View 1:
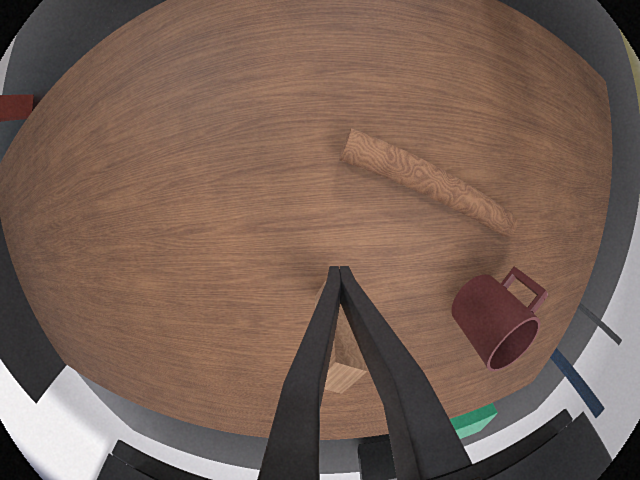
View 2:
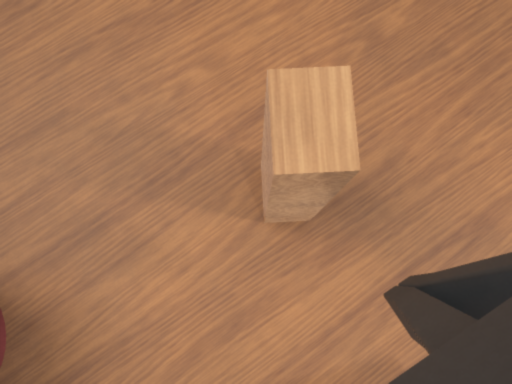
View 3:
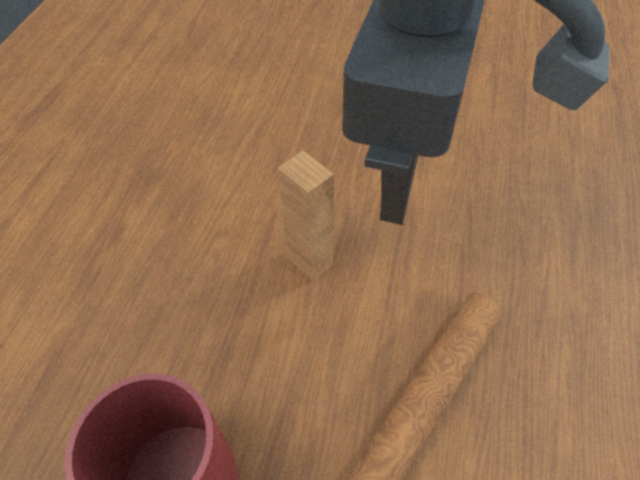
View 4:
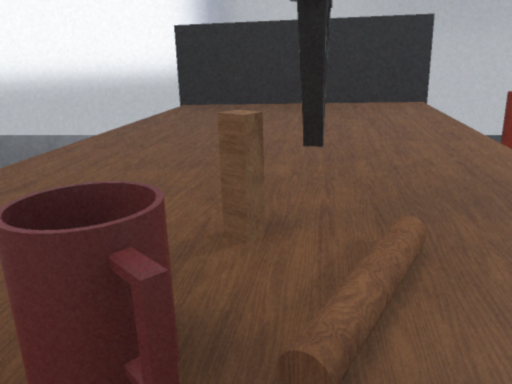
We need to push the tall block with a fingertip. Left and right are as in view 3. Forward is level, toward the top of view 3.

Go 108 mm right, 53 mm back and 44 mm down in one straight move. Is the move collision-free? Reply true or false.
true
